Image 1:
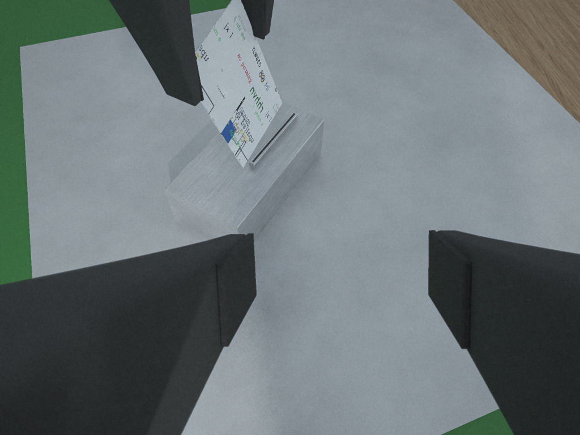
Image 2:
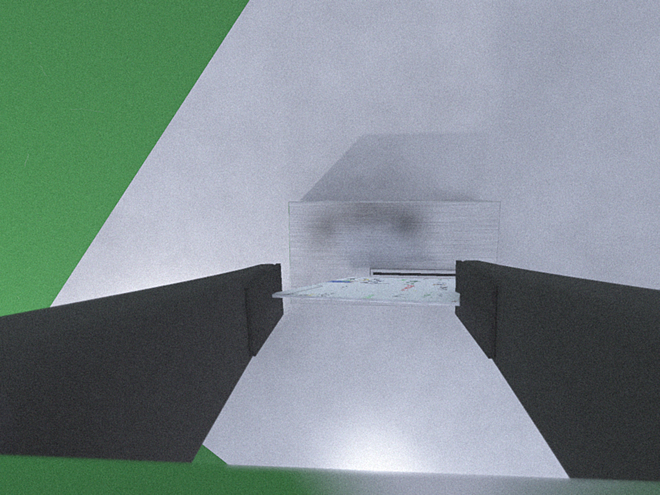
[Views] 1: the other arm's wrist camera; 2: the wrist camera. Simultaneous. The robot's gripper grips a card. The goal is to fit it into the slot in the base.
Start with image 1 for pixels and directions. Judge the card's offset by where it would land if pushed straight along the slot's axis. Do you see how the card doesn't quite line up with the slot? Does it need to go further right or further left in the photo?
It needs to go further right.
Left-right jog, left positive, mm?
-7.8 mm
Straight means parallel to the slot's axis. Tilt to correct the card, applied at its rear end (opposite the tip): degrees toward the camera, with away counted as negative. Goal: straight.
-7°
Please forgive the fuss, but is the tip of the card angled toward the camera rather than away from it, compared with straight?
No
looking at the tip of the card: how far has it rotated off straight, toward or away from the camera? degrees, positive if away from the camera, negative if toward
+7°
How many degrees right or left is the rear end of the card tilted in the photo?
16° left.
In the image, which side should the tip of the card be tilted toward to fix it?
Left
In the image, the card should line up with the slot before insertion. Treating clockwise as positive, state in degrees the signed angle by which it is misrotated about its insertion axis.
-2°
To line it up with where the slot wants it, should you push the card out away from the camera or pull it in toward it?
Push out
